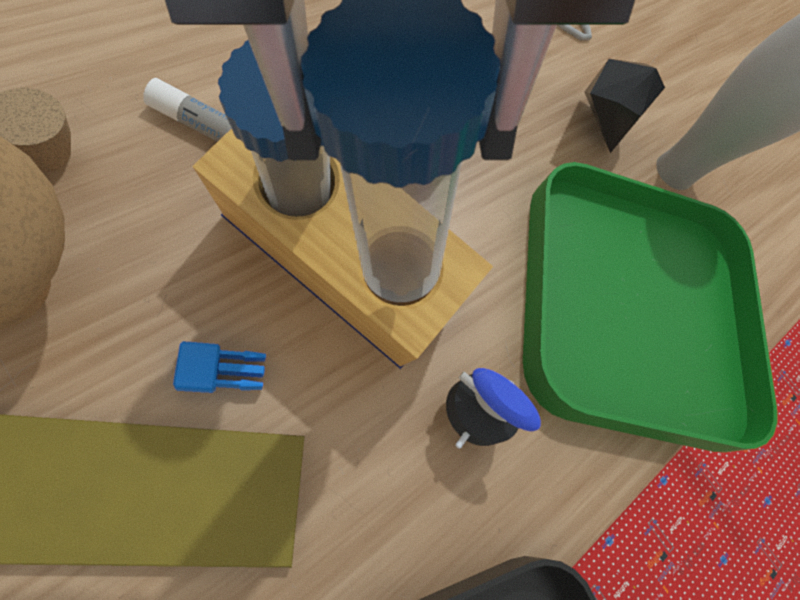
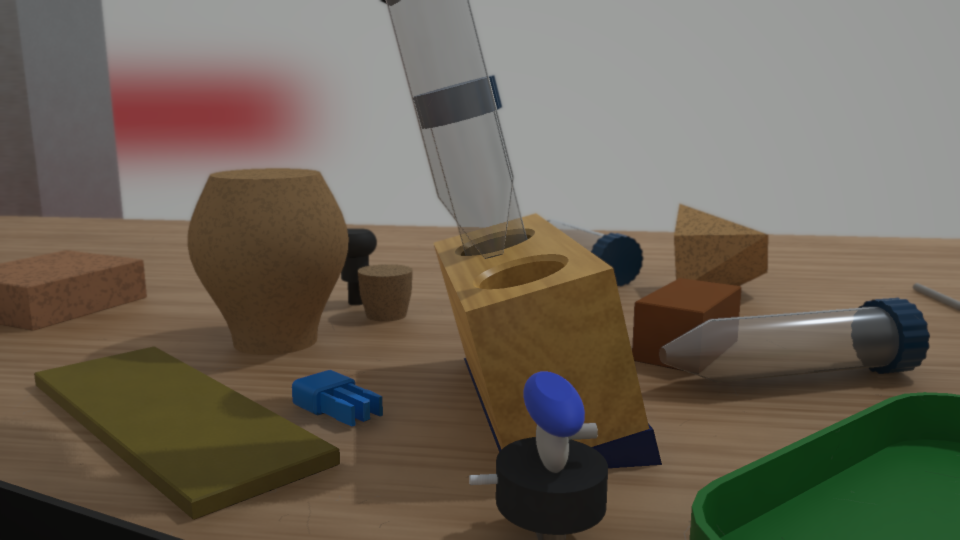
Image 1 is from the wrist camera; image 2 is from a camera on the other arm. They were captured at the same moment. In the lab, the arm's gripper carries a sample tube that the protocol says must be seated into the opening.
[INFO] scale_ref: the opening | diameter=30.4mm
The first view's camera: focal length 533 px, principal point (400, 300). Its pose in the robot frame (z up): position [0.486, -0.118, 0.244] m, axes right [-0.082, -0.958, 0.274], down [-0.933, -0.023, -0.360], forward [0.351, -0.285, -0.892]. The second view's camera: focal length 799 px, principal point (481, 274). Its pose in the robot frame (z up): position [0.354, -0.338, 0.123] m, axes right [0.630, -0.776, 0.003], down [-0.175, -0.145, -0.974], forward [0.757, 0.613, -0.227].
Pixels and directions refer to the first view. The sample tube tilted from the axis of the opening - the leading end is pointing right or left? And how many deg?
right, 7°
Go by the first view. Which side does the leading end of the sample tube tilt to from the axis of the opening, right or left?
right
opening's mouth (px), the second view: (520, 271)
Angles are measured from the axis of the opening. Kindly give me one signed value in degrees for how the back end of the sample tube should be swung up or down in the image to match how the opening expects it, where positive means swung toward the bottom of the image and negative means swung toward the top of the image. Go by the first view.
+7°
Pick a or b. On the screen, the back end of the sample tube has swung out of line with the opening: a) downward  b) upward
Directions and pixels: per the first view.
b
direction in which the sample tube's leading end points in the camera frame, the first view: [0.00, 0.30, 0.95]
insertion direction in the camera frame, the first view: [-0.11, 0.17, 0.98]
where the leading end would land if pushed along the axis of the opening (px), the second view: (500, 281)
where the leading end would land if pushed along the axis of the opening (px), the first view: (398, 291)
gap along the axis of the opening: 9.1 mm
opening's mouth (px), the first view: (401, 267)
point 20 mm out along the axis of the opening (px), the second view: (506, 215)
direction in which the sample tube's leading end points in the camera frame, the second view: [0.25, 0.96, 0.09]
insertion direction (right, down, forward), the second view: [0.25, 0.93, 0.26]
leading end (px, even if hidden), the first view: (401, 287)
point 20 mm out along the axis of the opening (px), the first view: (407, 254)
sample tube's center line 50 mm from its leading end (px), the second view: (455, 109)
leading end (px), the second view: (493, 256)
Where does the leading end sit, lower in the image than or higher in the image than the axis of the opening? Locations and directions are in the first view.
lower
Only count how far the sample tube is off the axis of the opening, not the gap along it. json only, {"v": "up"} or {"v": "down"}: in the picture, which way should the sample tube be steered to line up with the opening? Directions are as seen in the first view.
{"v": "up"}
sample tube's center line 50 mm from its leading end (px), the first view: (401, 230)
